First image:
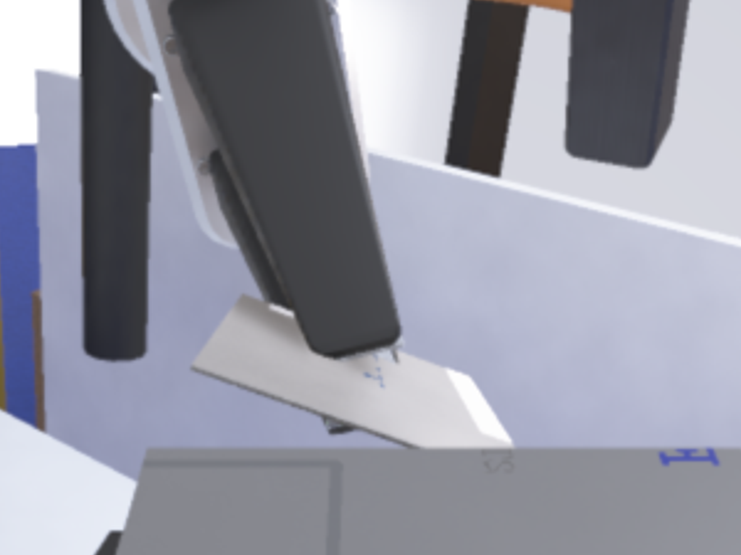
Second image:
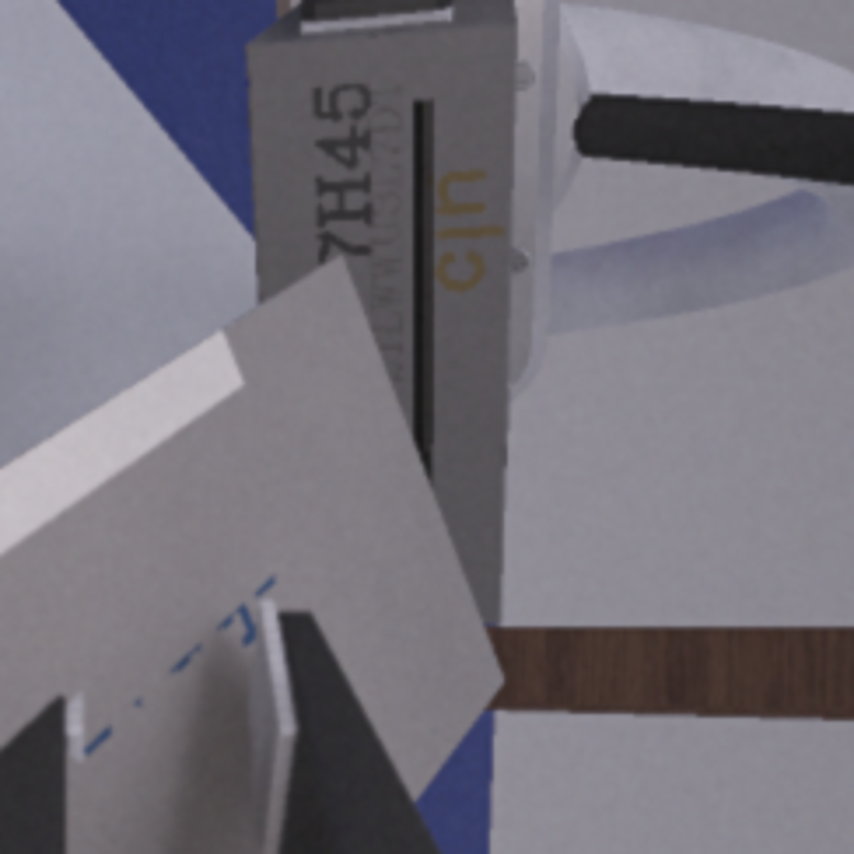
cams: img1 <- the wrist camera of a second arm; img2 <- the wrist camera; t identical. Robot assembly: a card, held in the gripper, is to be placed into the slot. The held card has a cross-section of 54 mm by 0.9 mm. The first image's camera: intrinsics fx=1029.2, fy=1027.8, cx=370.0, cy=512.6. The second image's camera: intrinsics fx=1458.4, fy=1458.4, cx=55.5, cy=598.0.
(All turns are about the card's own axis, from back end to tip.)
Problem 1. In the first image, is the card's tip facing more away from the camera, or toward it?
toward
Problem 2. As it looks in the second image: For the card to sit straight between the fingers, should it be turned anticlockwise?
no
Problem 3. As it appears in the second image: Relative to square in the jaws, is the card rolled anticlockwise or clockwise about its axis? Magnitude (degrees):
anticlockwise, 29°
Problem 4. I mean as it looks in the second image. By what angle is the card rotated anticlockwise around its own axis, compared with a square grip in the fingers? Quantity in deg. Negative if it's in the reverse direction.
29
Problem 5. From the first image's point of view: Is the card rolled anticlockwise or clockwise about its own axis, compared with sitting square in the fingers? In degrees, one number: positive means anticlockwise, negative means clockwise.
-29
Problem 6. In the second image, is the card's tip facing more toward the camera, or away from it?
away
